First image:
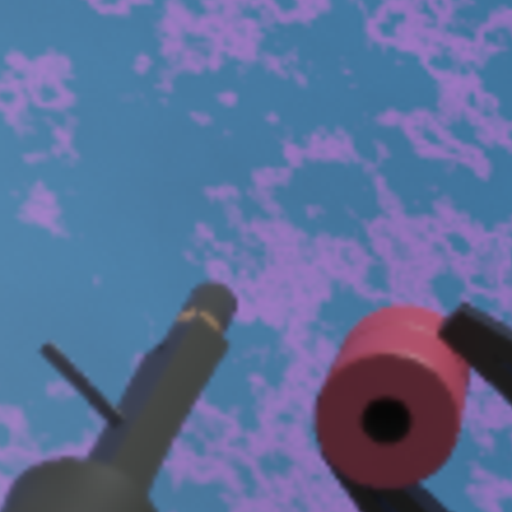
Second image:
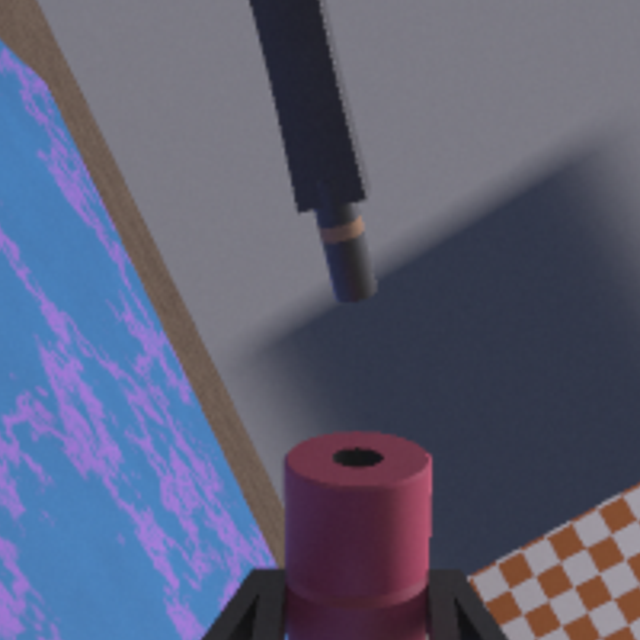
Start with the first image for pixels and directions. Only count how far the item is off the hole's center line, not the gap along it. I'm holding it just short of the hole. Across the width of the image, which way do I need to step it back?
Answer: To the right.
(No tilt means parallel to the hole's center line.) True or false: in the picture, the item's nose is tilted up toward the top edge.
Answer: True
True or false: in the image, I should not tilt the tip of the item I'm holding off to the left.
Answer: False
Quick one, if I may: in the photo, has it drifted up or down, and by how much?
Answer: Up, 14.3 mm
